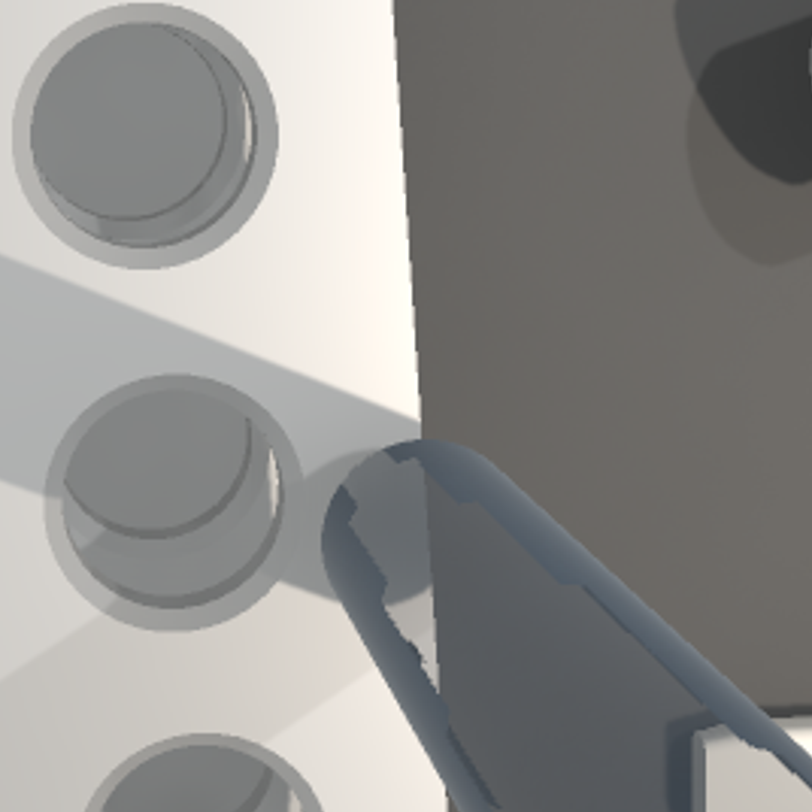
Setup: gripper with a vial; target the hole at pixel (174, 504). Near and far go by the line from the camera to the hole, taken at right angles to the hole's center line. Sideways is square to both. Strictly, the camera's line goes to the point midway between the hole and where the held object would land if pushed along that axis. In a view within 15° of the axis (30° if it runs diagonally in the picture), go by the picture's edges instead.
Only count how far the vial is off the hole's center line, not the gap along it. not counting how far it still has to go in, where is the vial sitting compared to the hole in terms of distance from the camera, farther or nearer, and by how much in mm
farther, 15 mm
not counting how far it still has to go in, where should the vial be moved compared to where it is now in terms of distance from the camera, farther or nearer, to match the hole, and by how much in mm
nearer, 15 mm
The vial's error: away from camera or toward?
Away from the camera.
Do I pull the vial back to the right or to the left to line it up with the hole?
left
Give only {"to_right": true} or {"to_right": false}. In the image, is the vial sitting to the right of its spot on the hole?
{"to_right": true}
